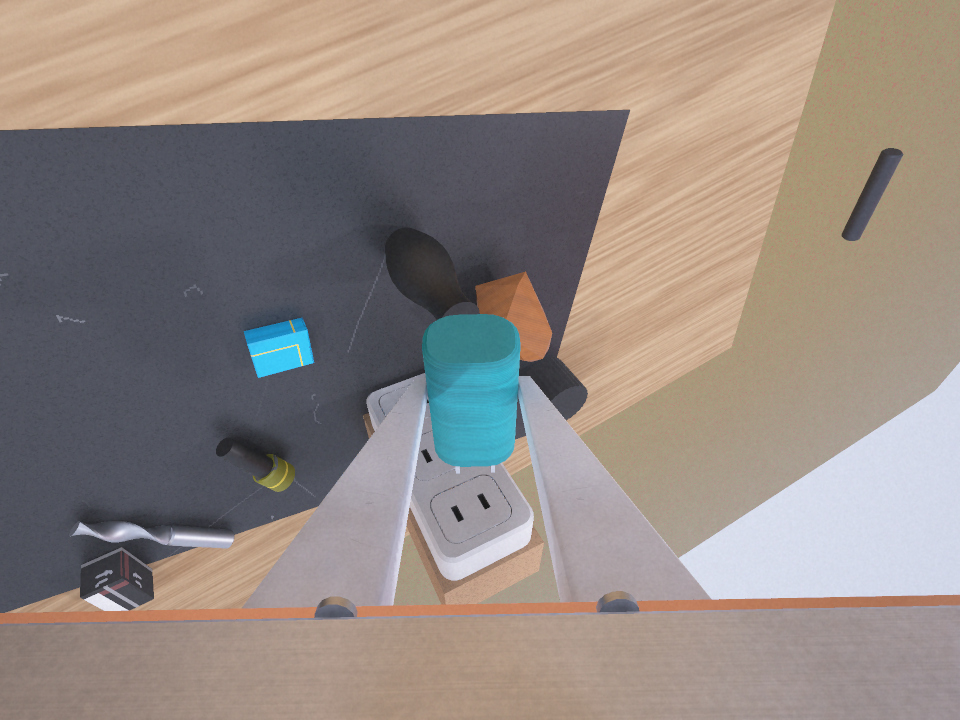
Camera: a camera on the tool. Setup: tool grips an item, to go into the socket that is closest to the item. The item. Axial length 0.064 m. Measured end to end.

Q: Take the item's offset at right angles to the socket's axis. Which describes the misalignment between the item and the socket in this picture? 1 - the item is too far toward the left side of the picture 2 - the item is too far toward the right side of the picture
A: 2
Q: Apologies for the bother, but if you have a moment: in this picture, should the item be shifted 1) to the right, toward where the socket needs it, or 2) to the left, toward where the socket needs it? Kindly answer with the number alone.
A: 2
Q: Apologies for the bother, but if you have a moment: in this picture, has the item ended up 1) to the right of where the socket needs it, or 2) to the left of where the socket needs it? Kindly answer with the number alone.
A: 1
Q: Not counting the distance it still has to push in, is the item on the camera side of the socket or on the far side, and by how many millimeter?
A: On the camera side, 5.3 mm.
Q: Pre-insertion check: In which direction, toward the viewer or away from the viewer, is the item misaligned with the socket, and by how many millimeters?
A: Toward the viewer, 5.3 mm
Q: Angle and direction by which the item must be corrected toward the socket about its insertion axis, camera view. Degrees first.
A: 26° counterclockwise
